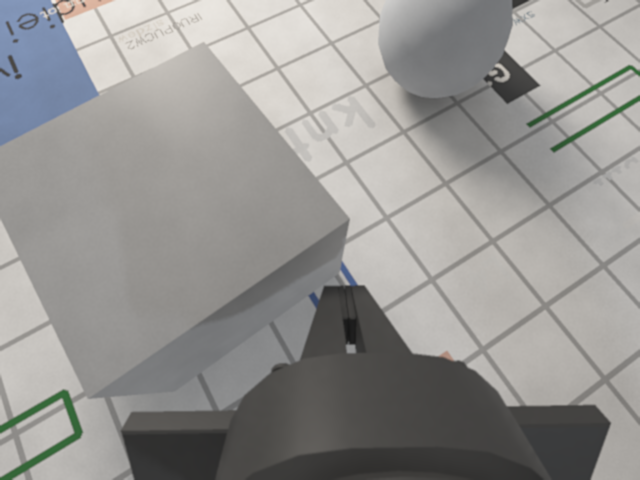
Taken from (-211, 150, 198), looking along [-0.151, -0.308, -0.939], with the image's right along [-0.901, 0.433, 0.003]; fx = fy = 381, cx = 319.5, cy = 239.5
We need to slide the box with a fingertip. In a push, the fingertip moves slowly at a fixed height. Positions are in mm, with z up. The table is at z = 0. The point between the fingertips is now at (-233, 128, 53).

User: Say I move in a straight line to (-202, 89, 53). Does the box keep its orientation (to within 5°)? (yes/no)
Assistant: yes

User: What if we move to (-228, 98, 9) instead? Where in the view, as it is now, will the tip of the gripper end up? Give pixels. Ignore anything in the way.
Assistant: (305, 266)

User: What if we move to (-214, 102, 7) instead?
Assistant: (282, 286)

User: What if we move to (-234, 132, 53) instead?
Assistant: (351, 305)

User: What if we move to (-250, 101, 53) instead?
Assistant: (351, 220)
